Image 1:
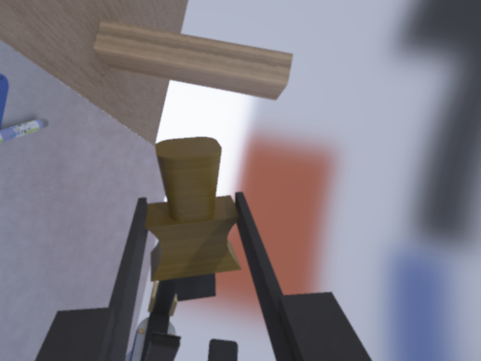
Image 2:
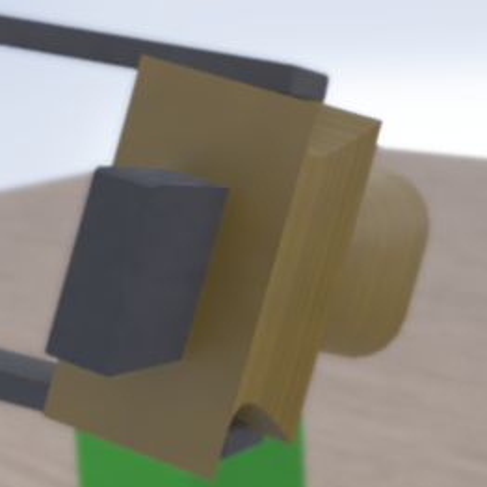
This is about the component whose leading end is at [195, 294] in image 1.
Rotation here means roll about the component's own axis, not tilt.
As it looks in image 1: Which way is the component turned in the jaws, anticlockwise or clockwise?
Anticlockwise

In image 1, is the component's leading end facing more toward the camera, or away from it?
Away

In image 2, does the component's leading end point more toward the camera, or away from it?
Toward

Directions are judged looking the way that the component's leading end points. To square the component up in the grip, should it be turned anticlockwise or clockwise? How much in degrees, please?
6° clockwise
